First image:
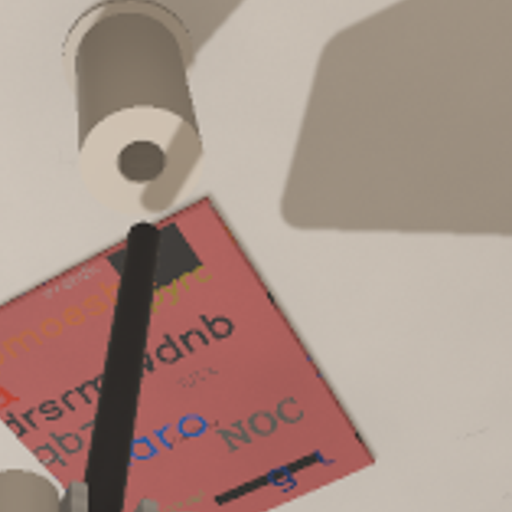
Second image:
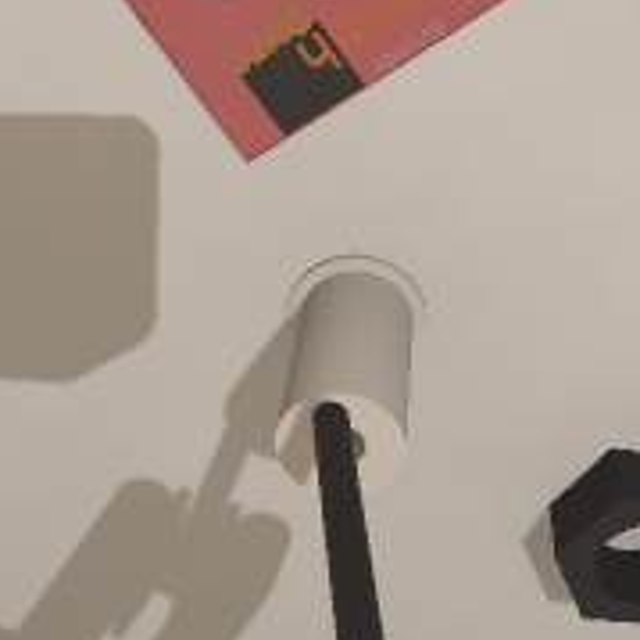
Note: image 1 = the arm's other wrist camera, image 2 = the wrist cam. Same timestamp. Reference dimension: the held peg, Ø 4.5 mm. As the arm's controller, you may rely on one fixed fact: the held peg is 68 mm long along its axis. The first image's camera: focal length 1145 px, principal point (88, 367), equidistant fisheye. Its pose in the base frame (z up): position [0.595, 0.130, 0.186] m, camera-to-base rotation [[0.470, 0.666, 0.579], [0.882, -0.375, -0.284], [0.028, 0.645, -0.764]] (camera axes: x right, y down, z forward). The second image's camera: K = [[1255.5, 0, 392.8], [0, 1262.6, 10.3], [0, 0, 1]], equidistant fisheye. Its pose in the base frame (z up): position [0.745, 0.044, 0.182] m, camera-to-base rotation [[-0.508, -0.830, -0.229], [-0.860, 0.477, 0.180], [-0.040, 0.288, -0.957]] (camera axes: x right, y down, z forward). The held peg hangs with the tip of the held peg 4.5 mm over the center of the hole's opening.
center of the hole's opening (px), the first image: (142, 162)
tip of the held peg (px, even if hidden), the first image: (145, 233)
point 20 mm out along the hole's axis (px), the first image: (153, 246)
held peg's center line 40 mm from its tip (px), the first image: (111, 440)
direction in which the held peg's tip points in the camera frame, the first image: [0.13, -0.64, 0.75]
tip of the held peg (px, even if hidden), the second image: (330, 414)
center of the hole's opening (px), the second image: (340, 447)
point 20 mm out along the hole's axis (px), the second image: (326, 549)
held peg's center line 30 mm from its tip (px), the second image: (351, 577)
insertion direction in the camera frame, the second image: [0.04, -0.29, 0.96]
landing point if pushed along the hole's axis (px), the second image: (333, 393)
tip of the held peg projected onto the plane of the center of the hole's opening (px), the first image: (142, 215)

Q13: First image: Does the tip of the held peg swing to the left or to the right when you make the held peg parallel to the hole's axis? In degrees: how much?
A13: left, 9 degrees

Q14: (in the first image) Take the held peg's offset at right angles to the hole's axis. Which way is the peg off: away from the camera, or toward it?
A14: away
